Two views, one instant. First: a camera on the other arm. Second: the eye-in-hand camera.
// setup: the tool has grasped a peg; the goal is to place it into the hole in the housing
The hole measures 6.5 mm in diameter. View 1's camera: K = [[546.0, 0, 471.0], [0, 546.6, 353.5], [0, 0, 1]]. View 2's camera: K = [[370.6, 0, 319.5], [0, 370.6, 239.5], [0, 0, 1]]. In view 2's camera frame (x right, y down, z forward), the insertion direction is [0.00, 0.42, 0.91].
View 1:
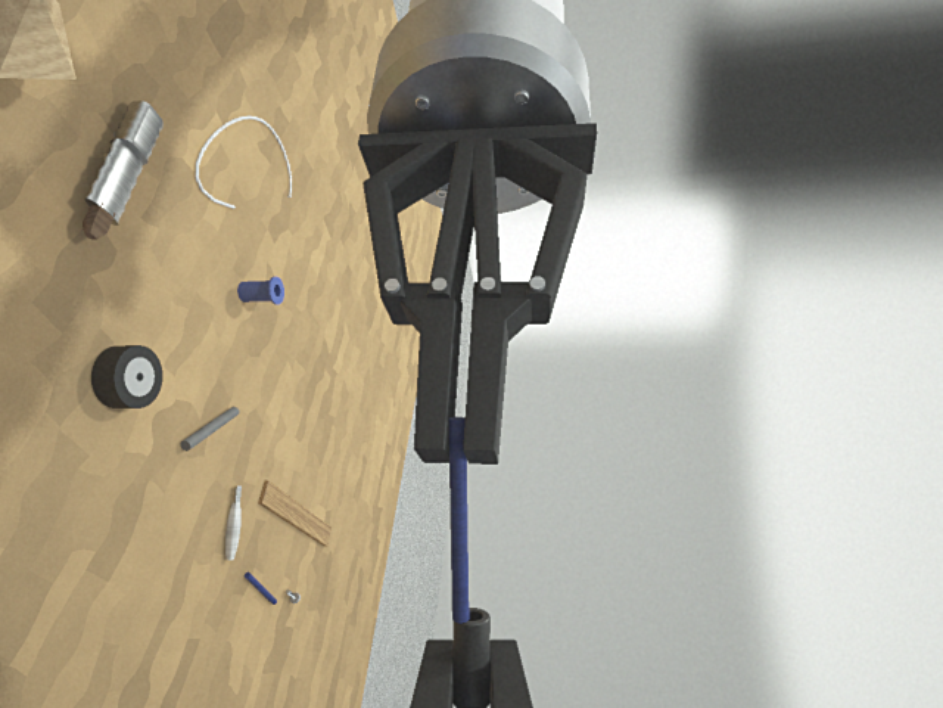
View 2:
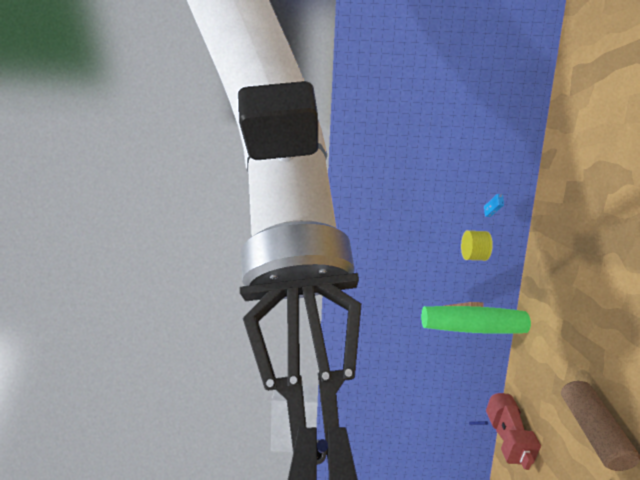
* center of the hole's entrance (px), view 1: x=471, y=615
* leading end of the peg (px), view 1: x=460, y=618
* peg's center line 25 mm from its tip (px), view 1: x=459, y=535
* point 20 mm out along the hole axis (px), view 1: x=471, y=547
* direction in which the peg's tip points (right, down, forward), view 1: [0.01, 1.00, 0.08]
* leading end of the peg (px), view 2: x=322, y=447
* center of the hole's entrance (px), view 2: x=317, y=453
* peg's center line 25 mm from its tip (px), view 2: x=322, y=446
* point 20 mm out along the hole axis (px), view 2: x=316, y=457
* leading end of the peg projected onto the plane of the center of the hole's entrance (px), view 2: x=322, y=447
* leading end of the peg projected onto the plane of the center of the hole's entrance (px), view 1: x=460, y=619
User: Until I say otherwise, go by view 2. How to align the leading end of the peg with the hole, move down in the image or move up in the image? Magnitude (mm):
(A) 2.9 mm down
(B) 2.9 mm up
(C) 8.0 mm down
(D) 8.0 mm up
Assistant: A
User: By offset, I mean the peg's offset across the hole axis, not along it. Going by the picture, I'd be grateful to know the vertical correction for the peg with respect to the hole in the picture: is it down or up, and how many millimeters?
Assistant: Down, 2.9 mm
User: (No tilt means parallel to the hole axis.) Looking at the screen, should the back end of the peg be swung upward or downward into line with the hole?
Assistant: downward
